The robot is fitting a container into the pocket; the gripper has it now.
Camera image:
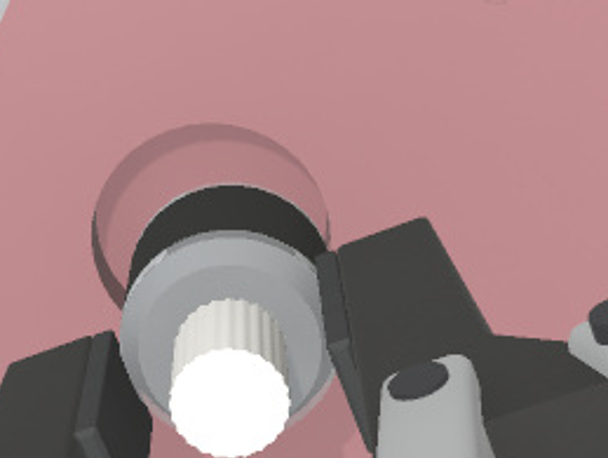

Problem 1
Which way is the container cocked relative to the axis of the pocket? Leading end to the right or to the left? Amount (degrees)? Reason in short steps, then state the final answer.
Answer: Leading end at (231, 271)
30 mm back along its center line: (229, 387)
If it were straight, that would be at (231, 385)
The difference has a component of 1.8 px to the left
At about 10.95 px/mm, that's 1.8 / 10.95 = 0.2 mm
Its tail end leans asin(0.2 / 30) = 0° that way
Answer: 0°
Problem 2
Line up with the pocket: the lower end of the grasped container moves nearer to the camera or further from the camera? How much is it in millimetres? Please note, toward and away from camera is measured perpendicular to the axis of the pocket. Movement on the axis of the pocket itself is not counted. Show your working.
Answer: Leading end at (231, 271), pocket at (210, 239)
Gap along the axis ≈ 9.1 mm
Pushed straight in, it lands at (231, 244)
Its miss has a component of 4.6 px further from the camera
Scale that way ≈ 8.33 px/mm
Offset = 4.6 / 8.33 = 0.6 mm
Answer: 0.6 mm nearer
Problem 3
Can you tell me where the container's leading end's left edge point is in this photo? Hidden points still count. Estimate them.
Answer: (150, 270)
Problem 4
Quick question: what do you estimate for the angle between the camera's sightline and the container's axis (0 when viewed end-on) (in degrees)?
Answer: 20
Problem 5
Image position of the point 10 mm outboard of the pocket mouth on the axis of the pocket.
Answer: (210, 269)
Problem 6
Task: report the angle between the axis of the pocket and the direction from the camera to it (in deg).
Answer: 19
